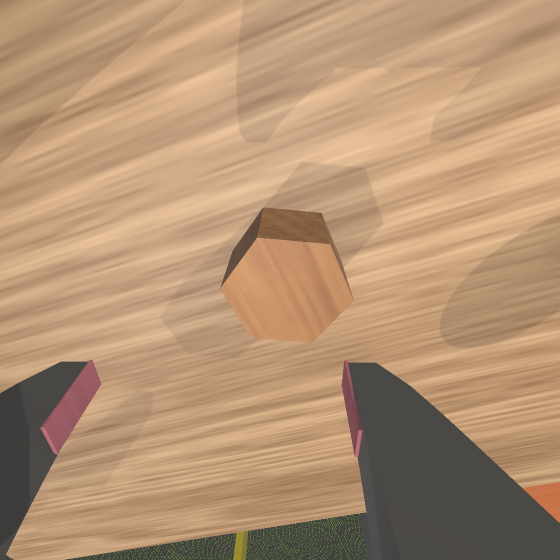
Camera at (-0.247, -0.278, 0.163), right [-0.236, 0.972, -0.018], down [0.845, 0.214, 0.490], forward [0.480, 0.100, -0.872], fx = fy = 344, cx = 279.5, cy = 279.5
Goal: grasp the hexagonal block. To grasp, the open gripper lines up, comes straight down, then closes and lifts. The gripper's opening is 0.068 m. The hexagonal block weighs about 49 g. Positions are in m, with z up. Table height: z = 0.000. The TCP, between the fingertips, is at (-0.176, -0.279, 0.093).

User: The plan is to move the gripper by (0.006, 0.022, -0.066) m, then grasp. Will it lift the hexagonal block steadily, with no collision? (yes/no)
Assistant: yes
